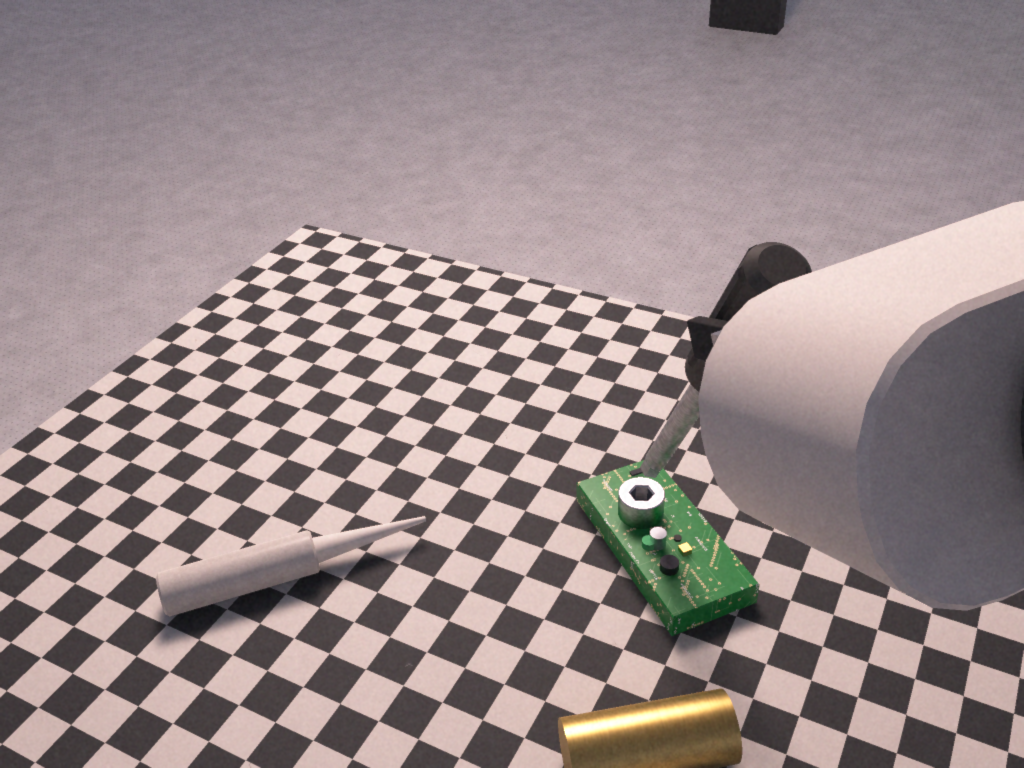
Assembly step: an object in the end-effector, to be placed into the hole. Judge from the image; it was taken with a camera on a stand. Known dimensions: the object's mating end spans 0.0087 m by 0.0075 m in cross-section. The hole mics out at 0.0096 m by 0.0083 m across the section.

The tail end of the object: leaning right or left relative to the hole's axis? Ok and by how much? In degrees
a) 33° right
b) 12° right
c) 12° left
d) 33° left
b
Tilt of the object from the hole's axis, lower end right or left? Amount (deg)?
left, 12°
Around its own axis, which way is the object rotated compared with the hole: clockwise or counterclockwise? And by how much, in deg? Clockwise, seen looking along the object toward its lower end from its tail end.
counterclockwise, 1°
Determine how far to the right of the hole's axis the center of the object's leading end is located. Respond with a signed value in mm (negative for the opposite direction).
2.9
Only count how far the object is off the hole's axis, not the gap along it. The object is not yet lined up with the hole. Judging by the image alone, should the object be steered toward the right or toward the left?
Toward the left
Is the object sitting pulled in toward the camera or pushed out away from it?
Pulled in toward the camera, 2.4 mm.
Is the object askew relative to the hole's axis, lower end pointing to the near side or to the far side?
far side
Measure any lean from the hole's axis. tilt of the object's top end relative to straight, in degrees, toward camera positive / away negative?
+25°
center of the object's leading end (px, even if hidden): (650, 468)
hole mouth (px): (641, 492)
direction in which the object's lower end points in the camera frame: [-0.11, 0.44, 0.89]
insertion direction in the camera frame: [0.04, 0.79, 0.61]
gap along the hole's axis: 15.8 mm
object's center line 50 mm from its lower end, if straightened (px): (656, 369)
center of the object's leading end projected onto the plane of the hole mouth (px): (648, 497)
